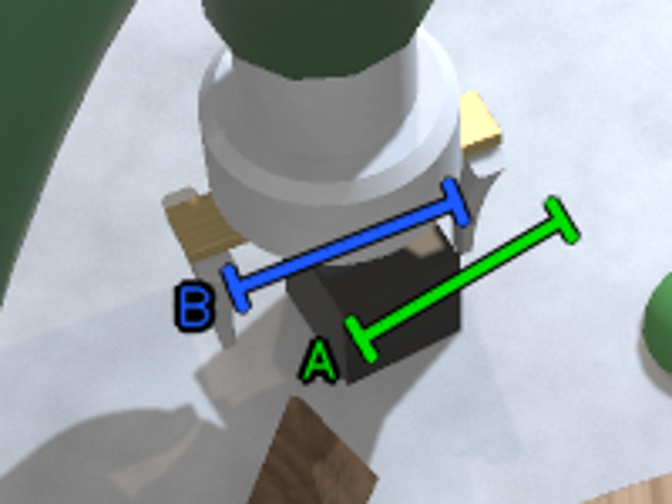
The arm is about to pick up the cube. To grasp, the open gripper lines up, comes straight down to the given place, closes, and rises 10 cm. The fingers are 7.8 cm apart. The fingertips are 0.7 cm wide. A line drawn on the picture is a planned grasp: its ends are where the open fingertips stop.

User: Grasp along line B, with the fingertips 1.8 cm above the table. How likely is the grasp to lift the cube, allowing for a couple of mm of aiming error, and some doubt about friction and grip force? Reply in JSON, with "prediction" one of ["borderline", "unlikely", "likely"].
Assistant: {"prediction": "likely"}
